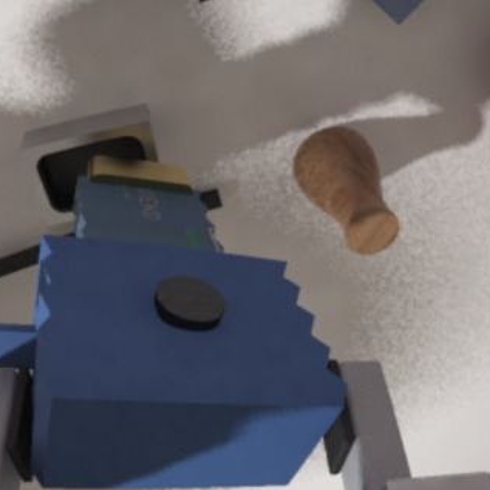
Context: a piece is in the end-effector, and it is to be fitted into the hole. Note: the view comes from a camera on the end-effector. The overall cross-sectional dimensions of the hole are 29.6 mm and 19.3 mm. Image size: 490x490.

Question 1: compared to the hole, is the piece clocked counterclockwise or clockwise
clockwise

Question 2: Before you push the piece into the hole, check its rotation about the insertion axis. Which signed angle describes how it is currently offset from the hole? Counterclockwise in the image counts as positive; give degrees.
-24°

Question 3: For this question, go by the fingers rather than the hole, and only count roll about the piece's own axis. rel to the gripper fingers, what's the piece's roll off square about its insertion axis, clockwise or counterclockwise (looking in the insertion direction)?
clockwise

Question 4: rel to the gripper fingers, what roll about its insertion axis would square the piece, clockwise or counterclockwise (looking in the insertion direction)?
counterclockwise

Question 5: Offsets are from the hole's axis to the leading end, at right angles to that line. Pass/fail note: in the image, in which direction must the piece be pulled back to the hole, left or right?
Left

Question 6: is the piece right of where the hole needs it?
yes

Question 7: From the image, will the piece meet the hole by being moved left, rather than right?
Yes

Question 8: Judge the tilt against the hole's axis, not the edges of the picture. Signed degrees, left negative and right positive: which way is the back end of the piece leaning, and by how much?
+5°

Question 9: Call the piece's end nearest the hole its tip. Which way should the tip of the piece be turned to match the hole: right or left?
Right

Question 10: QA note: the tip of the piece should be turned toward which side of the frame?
Right

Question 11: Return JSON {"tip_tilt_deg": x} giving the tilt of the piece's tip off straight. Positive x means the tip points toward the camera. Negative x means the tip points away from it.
{"tip_tilt_deg": -3}

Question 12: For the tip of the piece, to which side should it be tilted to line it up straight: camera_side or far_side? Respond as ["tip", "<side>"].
["tip", "camera_side"]
